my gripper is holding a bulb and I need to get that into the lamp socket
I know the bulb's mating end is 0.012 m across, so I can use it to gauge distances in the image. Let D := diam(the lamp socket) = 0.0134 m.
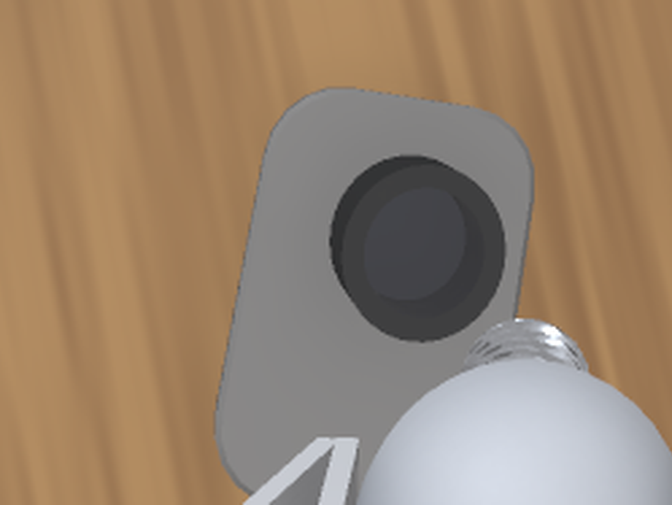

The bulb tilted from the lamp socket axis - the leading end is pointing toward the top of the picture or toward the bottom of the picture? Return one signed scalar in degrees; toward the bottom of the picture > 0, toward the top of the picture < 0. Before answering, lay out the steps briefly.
Leading end at [524, 379]
20 mm back along its center line: [524, 498]
If it were straight, that would be at [575, 431]
The difference has a component of 67.7 px toward the bottom of the picture
At about 13.7 px/mm, that's 67.7 / 13.7 = 4.9 mm
Its rear end leans asin(4.9 / 20) = 14° that way, so its leading end points toward the top of the picture
Final answer: -14
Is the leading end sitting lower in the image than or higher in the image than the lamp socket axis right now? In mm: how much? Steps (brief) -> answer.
Leading end at [524, 379], lamp socket at [424, 252]
Gap along the axis ≈ 32.7 mm
Pushed straight in, it lands at [462, 317]
Its miss has a component of 66.6 px toward the bottom of the picture
Scale that way ≈ 9.83 px/mm
Offset = 66.6 / 9.83 = 6.8 mm
Final answer: 6.8 mm lower
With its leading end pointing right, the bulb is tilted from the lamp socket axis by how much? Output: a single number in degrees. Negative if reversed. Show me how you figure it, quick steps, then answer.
Leading end at [524, 379]
20 mm back along its center line: [524, 498]
If it were straight, that would be at [575, 431]
The difference has a component of 48.7 px left
At about 12.17 px/mm, that's 48.7 / 12.17 = 4.0 mm
Its rear end leans asin(4.0 / 20) = 12° that way, so its leading end points right
Final answer: 12
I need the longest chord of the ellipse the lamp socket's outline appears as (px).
131
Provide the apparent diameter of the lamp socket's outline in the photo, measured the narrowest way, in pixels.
119
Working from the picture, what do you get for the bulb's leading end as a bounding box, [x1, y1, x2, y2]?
[461, 317, 587, 442]
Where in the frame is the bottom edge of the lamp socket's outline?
[423, 318]
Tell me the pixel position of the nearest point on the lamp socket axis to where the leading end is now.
[478, 301]
